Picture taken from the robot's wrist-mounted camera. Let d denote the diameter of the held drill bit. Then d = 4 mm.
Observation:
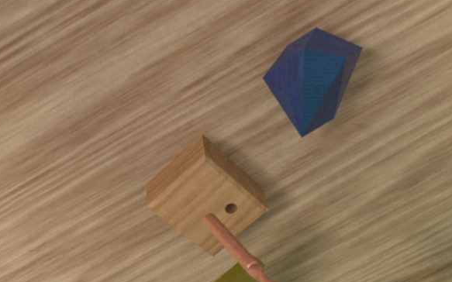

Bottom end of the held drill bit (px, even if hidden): [209, 218]
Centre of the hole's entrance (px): [231, 208]
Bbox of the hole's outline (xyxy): [225, 203, 237, 214]
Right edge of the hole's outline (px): [237, 208]
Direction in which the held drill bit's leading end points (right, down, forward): [-0.52, -0.46, 0.72]
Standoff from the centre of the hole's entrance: 65.2 mm
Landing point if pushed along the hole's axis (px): [196, 123]
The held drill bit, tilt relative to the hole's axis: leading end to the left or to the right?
Left
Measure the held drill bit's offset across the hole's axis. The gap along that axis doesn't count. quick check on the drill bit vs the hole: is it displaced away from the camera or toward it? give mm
toward the camera, 40.5 mm
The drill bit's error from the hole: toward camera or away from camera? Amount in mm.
Toward camera, 40.5 mm.
